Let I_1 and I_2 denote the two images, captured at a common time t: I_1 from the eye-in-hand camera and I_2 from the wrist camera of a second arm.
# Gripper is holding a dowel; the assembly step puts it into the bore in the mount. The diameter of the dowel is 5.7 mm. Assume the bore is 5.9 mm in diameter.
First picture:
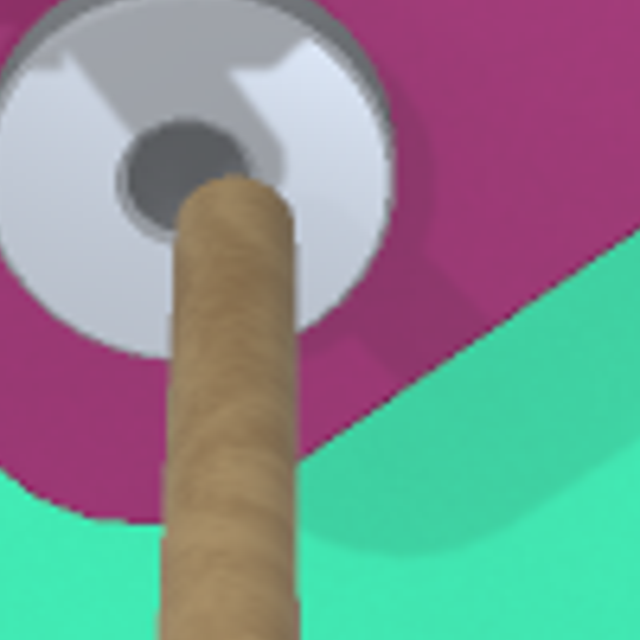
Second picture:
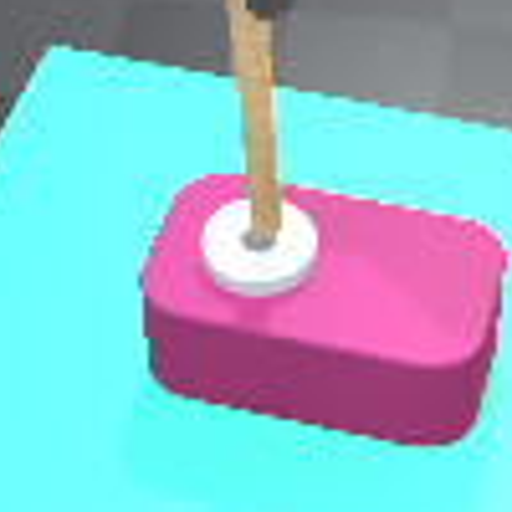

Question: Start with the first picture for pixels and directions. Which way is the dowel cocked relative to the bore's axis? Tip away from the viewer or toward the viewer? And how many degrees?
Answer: 3 degrees toward

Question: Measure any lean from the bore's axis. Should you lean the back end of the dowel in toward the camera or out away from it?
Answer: toward

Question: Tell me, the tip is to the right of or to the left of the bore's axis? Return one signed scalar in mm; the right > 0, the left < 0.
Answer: 2.3

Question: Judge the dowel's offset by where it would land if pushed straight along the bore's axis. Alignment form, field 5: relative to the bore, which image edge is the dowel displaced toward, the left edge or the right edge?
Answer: Right edge
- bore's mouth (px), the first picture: [187, 183]
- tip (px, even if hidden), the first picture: [235, 223]
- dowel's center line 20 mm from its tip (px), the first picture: [231, 455]
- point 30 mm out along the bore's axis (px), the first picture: [173, 502]
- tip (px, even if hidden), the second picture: [266, 228]
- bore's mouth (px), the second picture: [259, 238]
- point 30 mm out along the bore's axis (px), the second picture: [255, 109]
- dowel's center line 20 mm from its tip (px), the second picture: [259, 145]
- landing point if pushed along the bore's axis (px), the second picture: [267, 246]
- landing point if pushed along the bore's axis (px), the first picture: [236, 182]

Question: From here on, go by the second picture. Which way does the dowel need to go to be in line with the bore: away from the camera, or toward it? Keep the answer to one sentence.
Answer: It needs to go away from the camera.

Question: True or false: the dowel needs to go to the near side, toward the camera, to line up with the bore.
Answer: False
